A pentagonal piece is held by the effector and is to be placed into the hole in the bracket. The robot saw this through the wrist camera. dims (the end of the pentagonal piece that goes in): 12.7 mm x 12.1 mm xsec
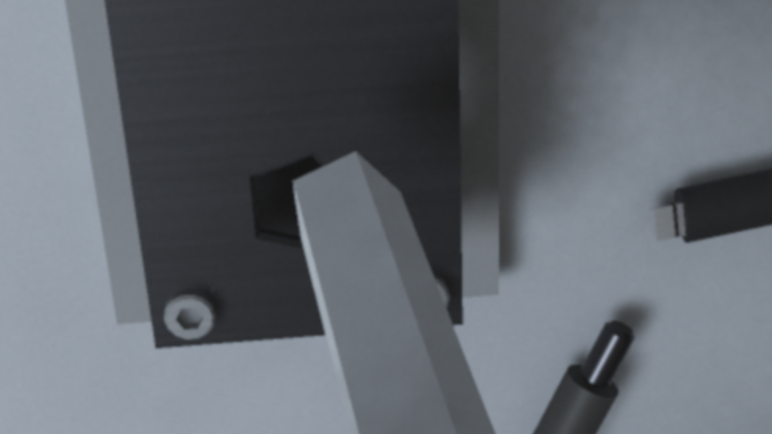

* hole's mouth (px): (299, 204)
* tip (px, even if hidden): (342, 200)
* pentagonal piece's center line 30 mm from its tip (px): (394, 360)
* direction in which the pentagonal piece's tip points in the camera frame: [-0.16, -0.56, 0.81]
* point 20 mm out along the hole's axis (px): (304, 274)
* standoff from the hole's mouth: 18 mm
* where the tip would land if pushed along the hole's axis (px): (334, 142)
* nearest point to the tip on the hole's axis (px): (303, 267)

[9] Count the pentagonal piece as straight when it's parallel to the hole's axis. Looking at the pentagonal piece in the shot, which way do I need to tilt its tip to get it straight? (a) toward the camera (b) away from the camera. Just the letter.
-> b

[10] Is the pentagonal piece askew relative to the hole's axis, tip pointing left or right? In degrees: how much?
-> left, 5.5°

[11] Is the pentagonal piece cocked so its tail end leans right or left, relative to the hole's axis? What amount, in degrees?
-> right, 5.5°

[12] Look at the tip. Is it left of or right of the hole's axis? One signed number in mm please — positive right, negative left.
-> 5

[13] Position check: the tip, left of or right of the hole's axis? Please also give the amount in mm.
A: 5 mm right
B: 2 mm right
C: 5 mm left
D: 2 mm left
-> A

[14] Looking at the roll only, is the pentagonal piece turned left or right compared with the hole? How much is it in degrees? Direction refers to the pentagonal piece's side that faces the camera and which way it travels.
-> left, 3.5°

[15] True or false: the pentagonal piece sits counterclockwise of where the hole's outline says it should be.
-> True.

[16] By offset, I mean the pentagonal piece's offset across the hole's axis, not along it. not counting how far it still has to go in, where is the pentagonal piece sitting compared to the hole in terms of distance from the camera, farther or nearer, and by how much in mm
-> nearer, 8 mm
